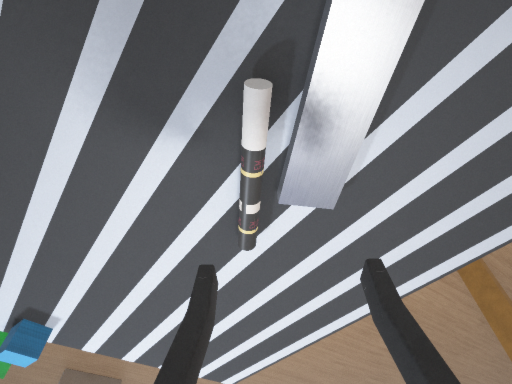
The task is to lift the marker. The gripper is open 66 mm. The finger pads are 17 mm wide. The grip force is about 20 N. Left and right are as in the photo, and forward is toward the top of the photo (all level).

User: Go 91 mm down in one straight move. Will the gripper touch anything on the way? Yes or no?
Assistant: Yes
